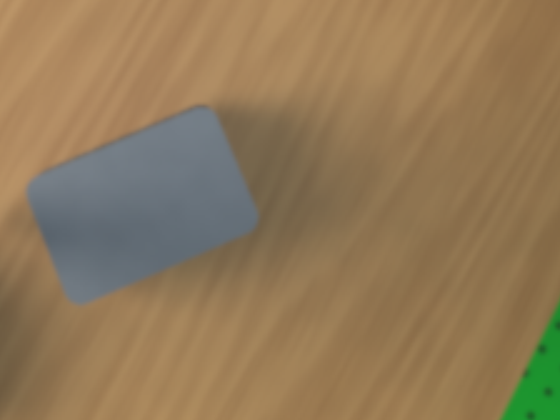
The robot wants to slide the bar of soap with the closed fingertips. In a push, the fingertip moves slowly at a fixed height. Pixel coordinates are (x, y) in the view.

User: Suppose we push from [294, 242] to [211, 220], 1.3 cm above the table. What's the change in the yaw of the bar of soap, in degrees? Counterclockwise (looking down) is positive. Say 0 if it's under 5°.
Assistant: 12
